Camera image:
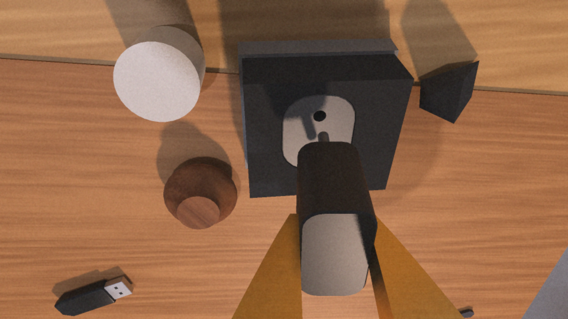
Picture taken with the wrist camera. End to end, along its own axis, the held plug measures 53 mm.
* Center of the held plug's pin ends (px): x=321, y=154
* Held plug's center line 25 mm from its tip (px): x=327, y=195
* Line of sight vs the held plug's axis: 36°
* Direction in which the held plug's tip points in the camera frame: [0.00, -0.59, 0.81]
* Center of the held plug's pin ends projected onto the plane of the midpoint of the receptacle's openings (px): x=317, y=139

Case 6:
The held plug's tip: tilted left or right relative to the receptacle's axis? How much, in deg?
5° right

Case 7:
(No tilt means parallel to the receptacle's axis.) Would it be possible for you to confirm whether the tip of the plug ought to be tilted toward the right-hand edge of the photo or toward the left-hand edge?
It ought to be tilted toward the left-hand edge.

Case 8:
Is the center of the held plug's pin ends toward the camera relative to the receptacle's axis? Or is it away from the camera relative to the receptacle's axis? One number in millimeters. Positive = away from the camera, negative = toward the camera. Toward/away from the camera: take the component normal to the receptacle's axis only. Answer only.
2

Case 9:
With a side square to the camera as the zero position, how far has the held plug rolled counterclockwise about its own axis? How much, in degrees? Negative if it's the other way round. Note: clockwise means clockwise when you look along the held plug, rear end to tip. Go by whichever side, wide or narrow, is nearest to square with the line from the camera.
-9

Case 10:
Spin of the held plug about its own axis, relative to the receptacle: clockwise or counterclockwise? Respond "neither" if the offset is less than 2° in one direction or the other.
neither

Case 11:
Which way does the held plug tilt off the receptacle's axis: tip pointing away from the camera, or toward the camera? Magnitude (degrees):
5° away

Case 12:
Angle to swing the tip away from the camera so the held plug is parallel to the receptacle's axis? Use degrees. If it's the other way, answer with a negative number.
-5

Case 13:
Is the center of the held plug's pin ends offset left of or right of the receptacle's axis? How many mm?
1 mm left

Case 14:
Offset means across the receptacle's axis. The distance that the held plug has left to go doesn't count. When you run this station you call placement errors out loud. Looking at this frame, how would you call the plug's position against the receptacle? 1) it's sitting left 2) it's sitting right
1
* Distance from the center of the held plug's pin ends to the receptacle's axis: 2 mm
